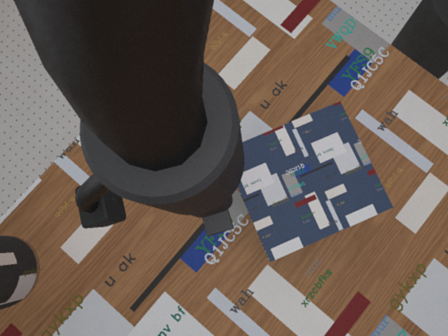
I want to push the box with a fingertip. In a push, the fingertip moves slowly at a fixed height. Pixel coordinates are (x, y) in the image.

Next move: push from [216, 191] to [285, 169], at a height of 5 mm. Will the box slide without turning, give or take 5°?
No

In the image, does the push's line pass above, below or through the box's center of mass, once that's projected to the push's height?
Above it

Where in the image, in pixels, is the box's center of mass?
[302, 183]

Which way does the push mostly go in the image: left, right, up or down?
right
